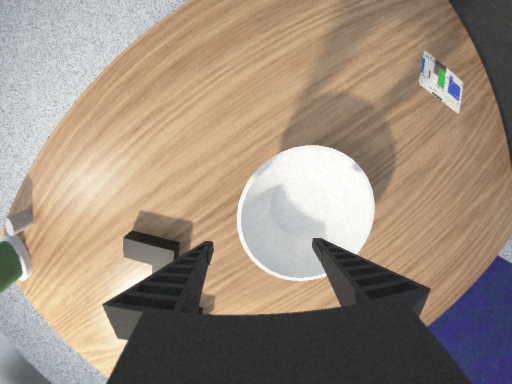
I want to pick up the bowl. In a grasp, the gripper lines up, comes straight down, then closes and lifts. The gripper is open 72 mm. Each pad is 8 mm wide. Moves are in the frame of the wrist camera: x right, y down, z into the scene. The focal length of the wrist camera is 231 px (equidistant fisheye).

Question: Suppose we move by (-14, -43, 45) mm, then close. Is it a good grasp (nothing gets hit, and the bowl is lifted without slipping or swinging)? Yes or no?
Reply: No

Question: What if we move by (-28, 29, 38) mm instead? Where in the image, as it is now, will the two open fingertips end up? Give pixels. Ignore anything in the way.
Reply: (192, 265) and (270, 265)

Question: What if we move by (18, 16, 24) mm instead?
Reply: (240, 258) and (324, 254)

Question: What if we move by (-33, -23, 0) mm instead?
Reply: (169, 213) and (267, 211)

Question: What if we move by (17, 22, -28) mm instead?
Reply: (233, 290) and (344, 282)

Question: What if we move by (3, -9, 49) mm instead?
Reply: (226, 224) and (303, 222)

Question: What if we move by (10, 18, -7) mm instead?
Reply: (226, 272) and (325, 267)

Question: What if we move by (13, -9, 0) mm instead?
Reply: (231, 233) and (329, 229)

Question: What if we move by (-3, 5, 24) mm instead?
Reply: (215, 245) and (301, 242)
